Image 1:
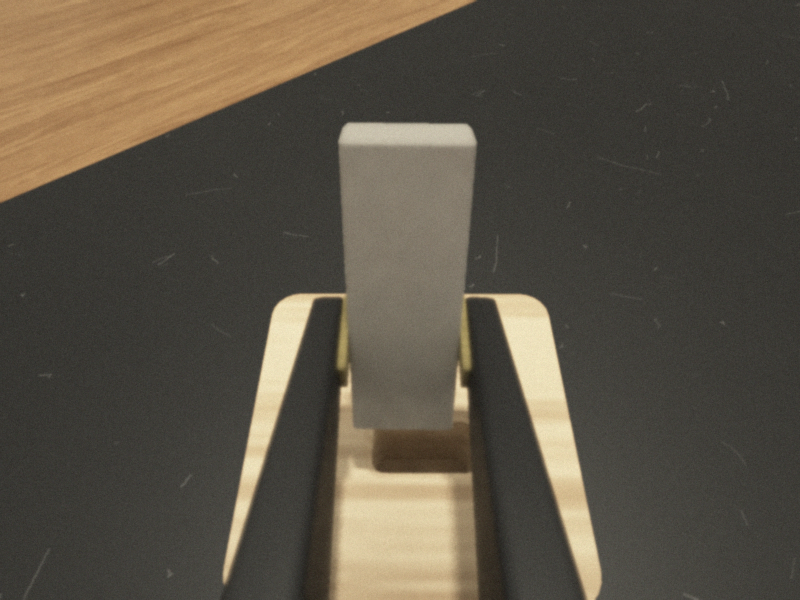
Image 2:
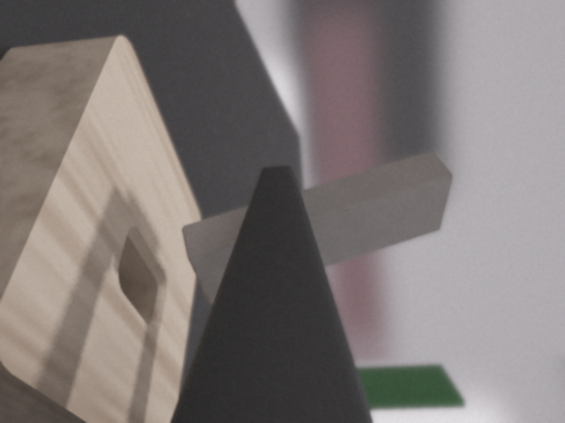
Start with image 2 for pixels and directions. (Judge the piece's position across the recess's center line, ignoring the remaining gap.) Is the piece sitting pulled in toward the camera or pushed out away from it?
Pulled in toward the camera, 4.4 mm.
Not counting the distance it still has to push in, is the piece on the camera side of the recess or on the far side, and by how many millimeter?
On the camera side, 4.4 mm.
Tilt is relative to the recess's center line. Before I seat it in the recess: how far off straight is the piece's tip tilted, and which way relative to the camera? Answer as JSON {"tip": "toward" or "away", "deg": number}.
{"tip": "toward", "deg": 10.2}
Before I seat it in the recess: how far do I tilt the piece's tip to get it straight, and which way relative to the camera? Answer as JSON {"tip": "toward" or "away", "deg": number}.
{"tip": "away", "deg": 10.2}
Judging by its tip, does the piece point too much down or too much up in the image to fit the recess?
down
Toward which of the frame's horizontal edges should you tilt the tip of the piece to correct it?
Toward the top edge
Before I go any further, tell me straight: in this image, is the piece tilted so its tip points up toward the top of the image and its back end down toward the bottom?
No
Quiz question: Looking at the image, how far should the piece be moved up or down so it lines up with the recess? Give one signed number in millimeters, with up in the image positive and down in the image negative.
-2.7 mm
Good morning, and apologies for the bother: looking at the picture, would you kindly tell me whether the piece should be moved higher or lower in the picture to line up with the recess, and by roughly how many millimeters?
Lower, by 2.7 mm
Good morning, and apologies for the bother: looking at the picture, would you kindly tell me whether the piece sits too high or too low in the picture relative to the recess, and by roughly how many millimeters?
Too high, by 2.7 mm
